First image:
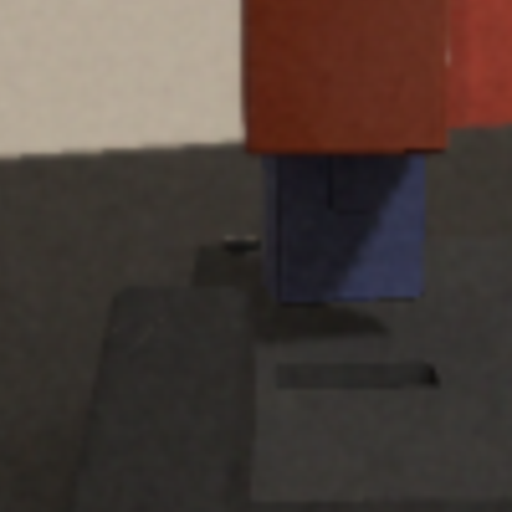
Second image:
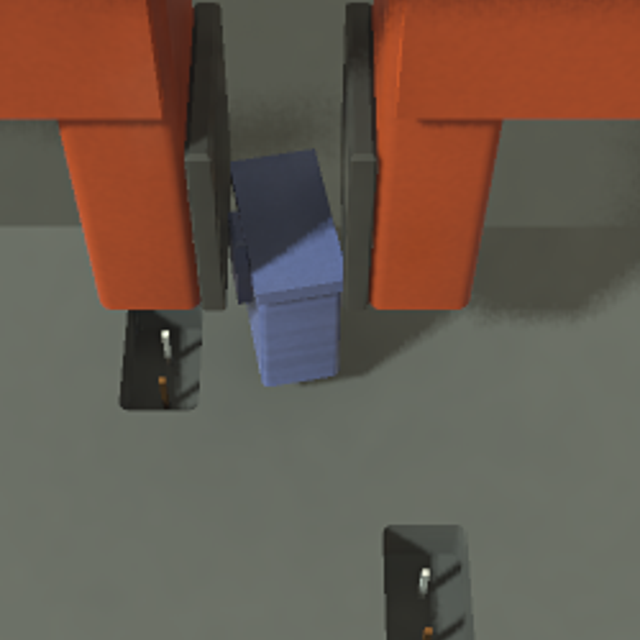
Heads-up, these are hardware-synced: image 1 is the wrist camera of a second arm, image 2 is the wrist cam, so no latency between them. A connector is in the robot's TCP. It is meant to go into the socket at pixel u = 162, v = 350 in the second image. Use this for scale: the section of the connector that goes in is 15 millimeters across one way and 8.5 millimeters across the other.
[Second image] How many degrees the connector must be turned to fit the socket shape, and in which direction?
11° clockwise
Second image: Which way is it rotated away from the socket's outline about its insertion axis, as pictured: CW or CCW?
CCW
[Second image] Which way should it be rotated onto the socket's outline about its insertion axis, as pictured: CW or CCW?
CW
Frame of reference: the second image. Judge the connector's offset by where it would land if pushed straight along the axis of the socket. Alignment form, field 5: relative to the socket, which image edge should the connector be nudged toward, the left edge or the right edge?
Left edge
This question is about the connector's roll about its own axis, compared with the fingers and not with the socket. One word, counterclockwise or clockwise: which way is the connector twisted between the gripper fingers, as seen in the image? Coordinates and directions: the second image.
counterclockwise
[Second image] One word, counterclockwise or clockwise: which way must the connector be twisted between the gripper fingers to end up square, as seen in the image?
clockwise
